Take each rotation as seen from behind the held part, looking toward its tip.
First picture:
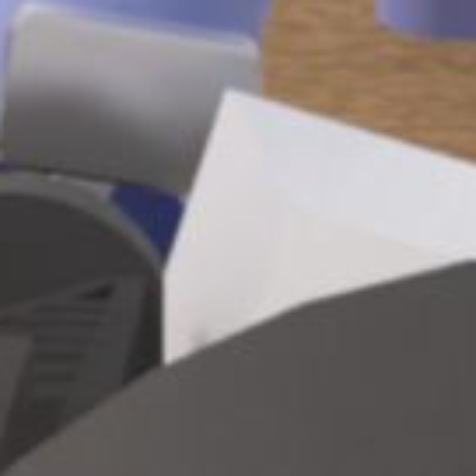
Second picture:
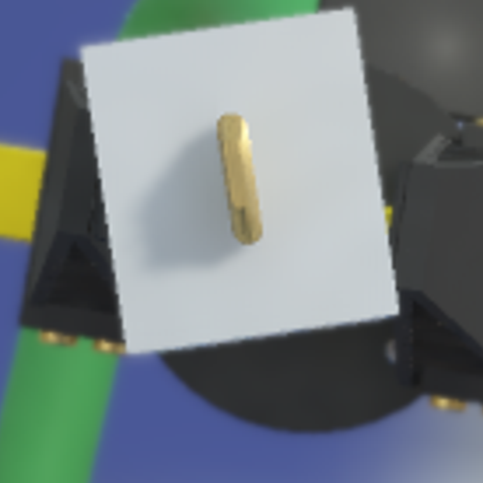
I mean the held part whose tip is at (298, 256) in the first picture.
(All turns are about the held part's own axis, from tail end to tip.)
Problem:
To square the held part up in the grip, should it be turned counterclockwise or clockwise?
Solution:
counterclockwise

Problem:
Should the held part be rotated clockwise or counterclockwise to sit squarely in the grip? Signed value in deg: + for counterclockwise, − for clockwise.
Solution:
+18
